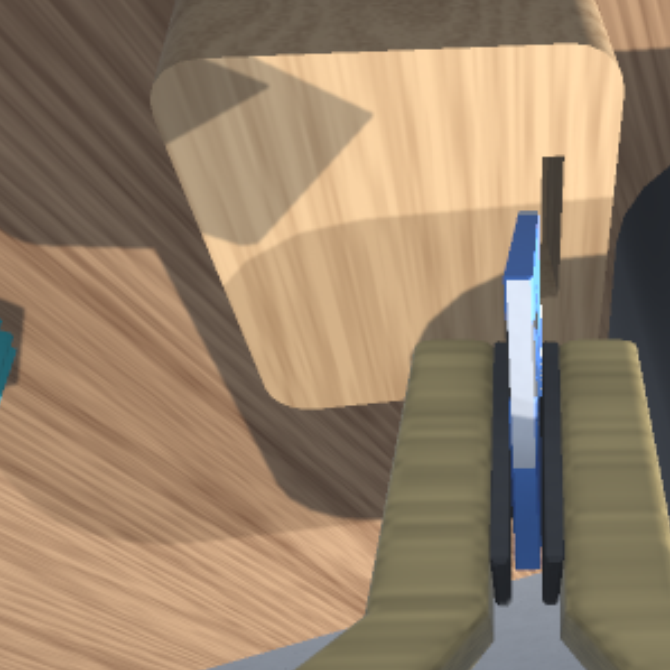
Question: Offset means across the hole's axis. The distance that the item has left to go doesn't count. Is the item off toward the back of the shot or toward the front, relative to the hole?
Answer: Toward the front

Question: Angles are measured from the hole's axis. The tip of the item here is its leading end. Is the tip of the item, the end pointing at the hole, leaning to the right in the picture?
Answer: Yes

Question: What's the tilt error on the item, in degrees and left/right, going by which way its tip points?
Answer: 3° right

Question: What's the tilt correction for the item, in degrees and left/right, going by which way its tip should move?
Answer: 3° left

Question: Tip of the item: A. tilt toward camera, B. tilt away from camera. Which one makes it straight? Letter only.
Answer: A

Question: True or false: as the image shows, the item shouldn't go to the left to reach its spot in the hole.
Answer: True

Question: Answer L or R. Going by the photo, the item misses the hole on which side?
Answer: L
